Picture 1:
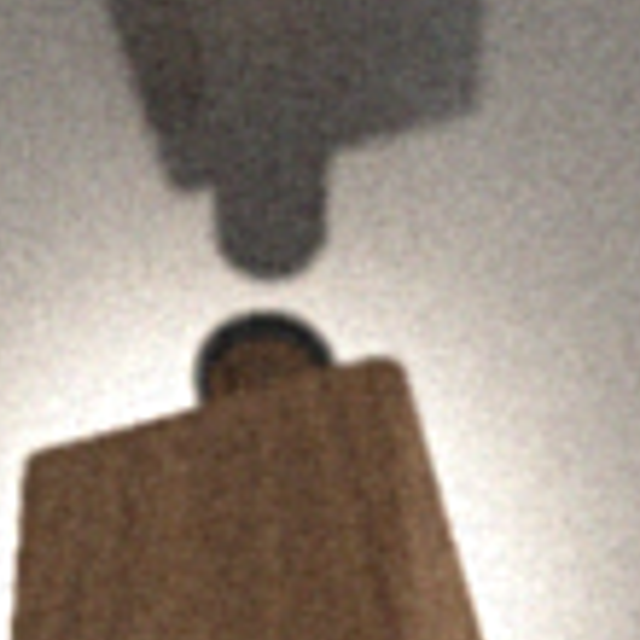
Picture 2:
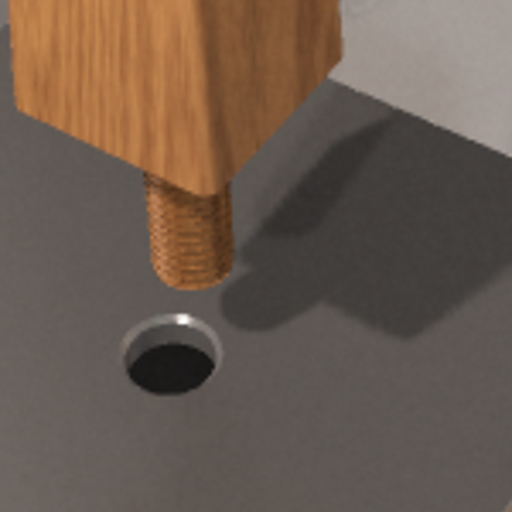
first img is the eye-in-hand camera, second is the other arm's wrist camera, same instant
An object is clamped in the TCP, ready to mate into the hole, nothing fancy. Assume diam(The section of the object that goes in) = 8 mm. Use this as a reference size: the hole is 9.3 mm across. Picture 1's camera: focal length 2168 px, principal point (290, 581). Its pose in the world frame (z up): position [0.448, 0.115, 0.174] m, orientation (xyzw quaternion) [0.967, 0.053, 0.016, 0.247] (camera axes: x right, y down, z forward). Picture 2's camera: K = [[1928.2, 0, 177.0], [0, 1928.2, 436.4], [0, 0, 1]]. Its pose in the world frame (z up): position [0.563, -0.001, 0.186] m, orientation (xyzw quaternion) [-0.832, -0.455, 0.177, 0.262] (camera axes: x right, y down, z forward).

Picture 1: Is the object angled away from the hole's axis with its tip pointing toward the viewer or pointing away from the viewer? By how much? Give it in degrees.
0°

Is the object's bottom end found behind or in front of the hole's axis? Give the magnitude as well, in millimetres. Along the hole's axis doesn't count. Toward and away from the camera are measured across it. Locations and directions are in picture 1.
3.7 mm in front
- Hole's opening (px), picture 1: (265, 379)
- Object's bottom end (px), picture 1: (265, 396)
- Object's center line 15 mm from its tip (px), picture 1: (263, 501)
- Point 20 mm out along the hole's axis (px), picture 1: (263, 509)
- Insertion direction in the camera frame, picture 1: [-0.01, -0.48, 0.88]
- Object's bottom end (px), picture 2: (193, 262)
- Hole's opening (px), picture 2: (170, 354)
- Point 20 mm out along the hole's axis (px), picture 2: (157, 217)
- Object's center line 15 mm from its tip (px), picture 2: (185, 150)
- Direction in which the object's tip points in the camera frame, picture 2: [0.06, 0.60, 0.80]
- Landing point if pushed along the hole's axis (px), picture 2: (199, 336)
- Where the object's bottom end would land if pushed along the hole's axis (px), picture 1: (265, 329)
